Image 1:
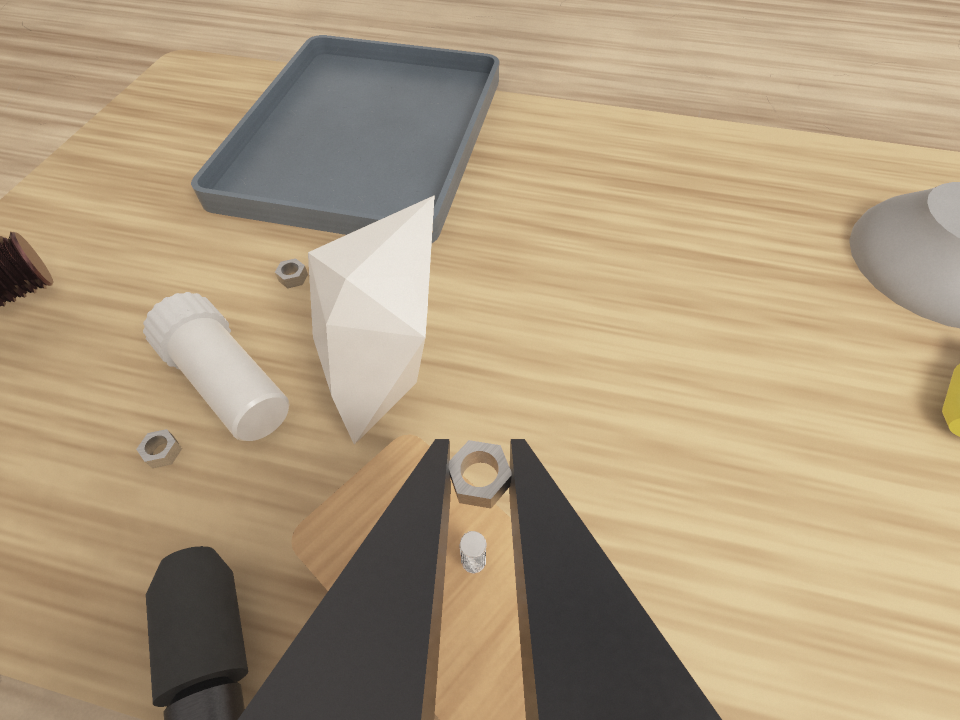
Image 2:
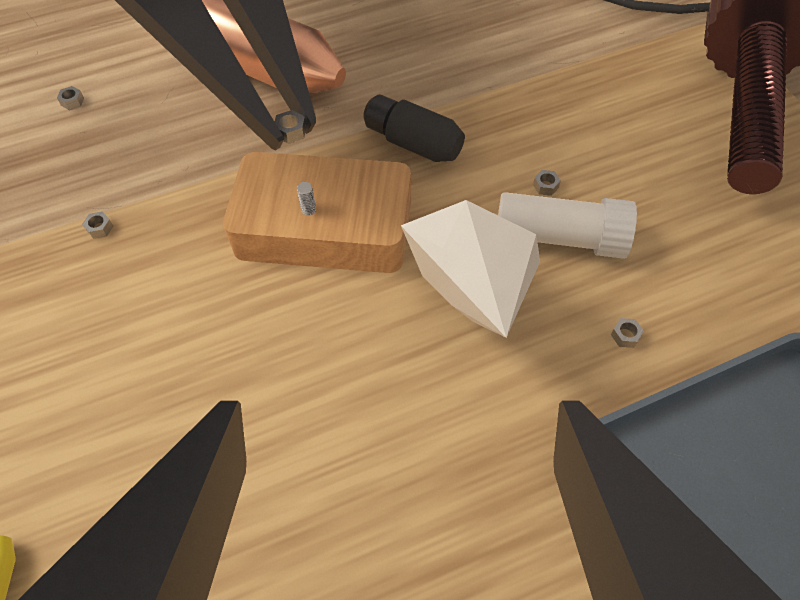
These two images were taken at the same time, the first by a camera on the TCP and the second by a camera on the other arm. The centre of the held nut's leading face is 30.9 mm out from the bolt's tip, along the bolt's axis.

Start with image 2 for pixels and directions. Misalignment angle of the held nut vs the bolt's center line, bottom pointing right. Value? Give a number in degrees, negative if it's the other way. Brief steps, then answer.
Bottom at (291, 132)
10 mm back along its center line: (286, 109)
If it were straight, that would be at (286, 110)
The difference has a component of 0.4 px right
At about 3.1 px/mm, that's 0.4 / 3.1 = 0.1 mm
Its rear end leans asin(0.1 / 10) = 1° that way, so its bottom points left
Answer: -1
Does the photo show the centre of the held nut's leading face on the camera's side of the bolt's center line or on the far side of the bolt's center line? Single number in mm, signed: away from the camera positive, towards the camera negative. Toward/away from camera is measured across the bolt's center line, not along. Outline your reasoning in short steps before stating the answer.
Image 2: bottom at (291, 132), bolt at (304, 187)
Image 1: bottom at (480, 479), bolt at (472, 543)
Let g be the gap along the axis, d the offset away from image 2's camera, and s the offset to the right in image 2
s ≈ -0.8 mm
In image 2 it looks 18.5 mm out along the axis: 0.65 g + 0.76 d = 18.5
In image 1 it looks 10.6 mm out along the axis: 0.29 g - 0.86 d + 0.42 s = 10.6
Solving: g = 31.1 mm, d = -2.2 mm
Answer: -2.2
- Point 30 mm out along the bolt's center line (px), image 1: (471, 491)
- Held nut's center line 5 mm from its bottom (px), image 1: (479, 468)
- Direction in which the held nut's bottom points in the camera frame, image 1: [0.03, 0.55, 0.84]
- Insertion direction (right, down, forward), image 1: [0.00, 0.57, 0.82]
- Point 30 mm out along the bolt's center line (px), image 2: (292, 129)
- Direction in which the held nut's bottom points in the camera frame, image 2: [0.01, 0.55, 0.83]
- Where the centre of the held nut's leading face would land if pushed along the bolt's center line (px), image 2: (303, 192)
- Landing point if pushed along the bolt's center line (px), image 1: (480, 535)
